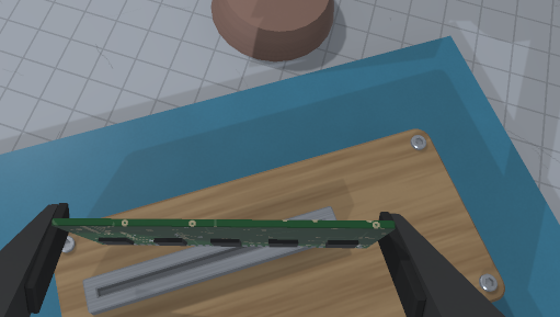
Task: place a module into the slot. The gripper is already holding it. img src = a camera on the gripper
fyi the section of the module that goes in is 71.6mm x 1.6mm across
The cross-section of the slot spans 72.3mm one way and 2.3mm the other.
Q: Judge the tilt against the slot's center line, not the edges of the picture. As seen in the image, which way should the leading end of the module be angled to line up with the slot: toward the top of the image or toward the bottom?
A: bottom
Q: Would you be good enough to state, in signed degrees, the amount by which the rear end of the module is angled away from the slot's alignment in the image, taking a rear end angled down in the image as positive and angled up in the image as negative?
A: +5.7°
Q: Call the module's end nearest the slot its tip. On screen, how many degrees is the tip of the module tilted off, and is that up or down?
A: 5.7°, up
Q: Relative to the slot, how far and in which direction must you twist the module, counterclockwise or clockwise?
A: Twist it 18.2° counterclockwise.
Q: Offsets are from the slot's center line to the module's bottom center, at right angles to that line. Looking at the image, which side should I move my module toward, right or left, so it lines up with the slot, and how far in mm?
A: Left, 4 mm
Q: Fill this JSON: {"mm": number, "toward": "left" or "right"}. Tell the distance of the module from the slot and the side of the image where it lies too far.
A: {"mm": 4, "toward": "right"}
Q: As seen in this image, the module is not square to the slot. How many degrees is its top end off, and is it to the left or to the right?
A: 7.3 degrees, to the left
